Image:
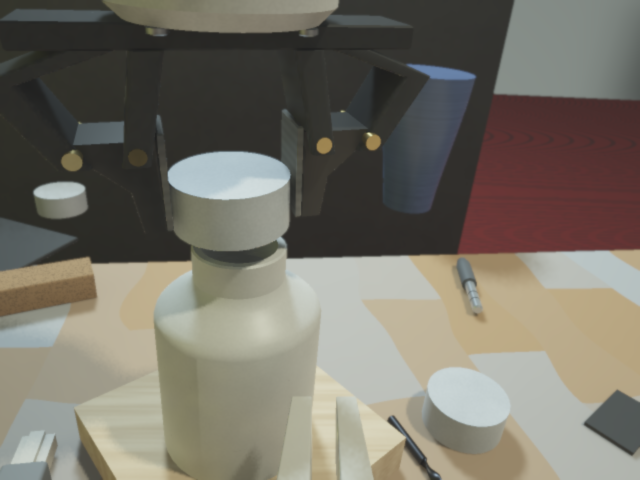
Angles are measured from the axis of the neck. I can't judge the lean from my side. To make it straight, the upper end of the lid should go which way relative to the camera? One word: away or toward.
away
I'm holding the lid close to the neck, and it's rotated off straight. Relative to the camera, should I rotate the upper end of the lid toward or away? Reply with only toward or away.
away
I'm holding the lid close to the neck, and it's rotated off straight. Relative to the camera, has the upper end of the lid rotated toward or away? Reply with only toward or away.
toward
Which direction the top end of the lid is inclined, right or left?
It is inclined to the left.
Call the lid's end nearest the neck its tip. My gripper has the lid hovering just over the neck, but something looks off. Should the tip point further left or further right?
Further left.
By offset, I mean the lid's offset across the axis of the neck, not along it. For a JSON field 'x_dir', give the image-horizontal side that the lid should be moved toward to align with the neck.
right
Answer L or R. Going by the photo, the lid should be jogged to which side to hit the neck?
R
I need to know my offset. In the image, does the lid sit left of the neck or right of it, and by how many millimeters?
Left of it, 2 mm
